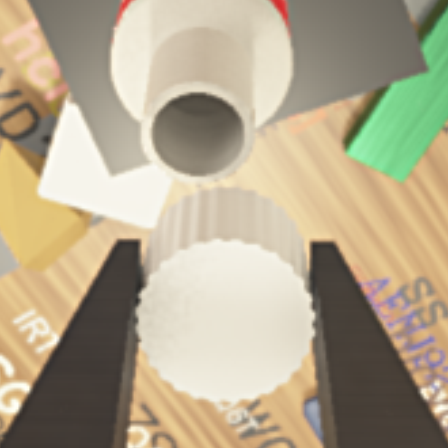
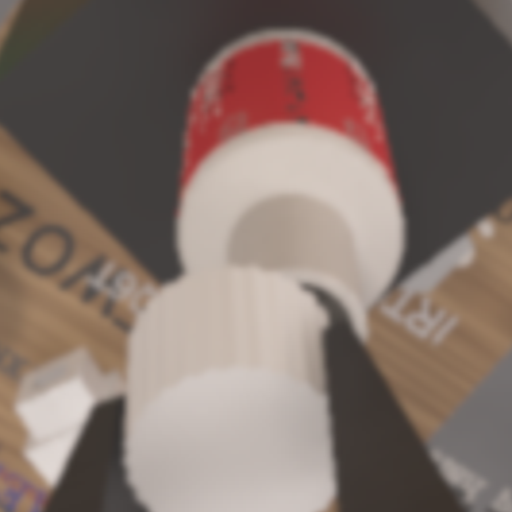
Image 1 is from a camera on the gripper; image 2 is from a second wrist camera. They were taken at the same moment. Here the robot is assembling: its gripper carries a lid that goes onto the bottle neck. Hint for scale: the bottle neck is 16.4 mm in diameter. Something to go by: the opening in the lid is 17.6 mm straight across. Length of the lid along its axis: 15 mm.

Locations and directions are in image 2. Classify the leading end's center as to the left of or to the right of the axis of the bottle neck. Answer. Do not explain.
left
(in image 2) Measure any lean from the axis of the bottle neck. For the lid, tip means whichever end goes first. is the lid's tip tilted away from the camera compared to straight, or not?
no
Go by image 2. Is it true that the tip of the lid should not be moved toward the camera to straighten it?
Yes
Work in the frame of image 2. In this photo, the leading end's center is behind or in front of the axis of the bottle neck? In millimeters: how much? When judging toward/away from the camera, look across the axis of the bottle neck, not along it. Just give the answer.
in front, 8 mm
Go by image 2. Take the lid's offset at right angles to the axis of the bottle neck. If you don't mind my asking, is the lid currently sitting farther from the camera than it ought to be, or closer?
closer
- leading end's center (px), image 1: (225,260)
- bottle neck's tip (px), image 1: (198,134)
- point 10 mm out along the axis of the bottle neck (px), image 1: (196,171)
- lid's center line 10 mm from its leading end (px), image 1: (225,299)
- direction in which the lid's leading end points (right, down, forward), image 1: [0.02, -0.20, 0.98]
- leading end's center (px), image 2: (231,350)
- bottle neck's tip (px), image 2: (296,334)
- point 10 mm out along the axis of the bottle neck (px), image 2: (299,383)
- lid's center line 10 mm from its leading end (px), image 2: (235,418)
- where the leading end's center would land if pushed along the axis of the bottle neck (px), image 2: (233,273)
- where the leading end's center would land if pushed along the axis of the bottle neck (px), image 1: (225,195)
